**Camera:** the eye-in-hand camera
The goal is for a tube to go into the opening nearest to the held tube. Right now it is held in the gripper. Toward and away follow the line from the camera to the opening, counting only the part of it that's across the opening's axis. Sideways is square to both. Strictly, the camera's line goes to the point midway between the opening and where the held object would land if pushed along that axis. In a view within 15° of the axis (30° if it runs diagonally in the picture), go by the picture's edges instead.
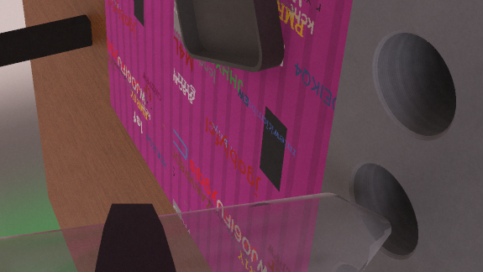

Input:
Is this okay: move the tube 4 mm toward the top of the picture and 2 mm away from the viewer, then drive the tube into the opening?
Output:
Not yet. Swing the tube's tail end 5.4° toward the bottom of the picture and 20.0° away from the viewer, pivoting on its tip. Then make that move, and push it straight in.
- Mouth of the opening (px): (381, 209)
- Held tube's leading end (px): (382, 226)
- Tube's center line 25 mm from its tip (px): (309, 240)
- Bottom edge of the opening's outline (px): (403, 256)
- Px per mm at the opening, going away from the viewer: 2.3
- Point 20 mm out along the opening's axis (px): (311, 233)
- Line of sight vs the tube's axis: 38.3°
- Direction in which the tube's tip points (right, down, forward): [0.86, 0.02, 0.51]
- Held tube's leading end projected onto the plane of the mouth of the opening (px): (392, 223)
